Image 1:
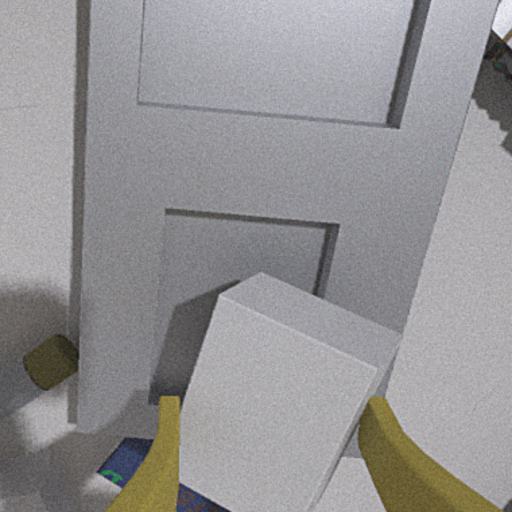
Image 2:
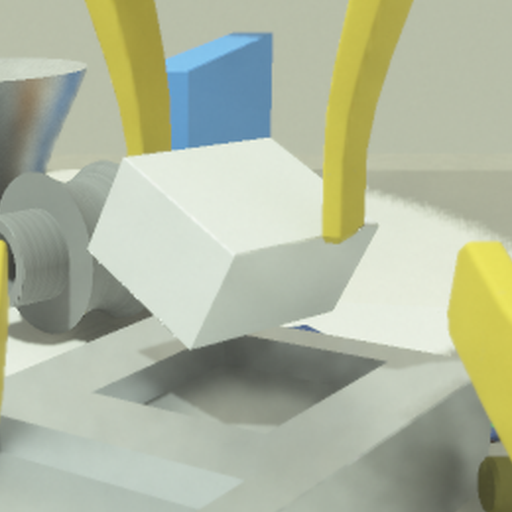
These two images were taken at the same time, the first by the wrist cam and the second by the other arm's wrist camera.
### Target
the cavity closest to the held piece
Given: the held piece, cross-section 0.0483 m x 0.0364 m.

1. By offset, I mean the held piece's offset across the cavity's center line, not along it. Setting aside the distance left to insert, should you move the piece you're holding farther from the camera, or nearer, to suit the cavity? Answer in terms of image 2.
Nearer
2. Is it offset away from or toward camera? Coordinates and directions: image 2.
Away
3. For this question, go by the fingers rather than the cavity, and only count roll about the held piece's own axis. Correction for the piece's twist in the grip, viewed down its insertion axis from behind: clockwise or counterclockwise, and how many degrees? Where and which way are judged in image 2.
Counterclockwise 18°
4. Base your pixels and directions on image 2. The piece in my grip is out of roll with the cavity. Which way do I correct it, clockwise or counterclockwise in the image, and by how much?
Counterclockwise, by 11°.
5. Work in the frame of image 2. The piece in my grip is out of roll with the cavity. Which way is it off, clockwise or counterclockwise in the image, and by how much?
Clockwise, by 11°.
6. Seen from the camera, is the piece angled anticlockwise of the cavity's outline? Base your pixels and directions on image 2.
No
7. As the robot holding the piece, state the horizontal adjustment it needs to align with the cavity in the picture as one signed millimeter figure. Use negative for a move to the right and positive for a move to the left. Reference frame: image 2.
-7 mm
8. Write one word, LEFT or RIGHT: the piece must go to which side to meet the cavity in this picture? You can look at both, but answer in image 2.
RIGHT
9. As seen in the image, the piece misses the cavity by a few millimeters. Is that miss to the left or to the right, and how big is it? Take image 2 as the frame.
To the left, 7 mm
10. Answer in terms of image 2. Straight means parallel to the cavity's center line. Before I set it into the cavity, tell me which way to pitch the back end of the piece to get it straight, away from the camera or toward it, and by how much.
Away from the camera by 17°
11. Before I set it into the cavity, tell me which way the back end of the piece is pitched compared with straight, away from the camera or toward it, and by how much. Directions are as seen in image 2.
Toward the camera by 17°
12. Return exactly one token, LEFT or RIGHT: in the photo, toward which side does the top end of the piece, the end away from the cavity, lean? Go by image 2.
RIGHT
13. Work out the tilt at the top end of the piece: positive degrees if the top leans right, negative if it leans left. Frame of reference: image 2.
+21°
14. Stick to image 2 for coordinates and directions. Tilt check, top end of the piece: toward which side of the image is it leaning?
Right
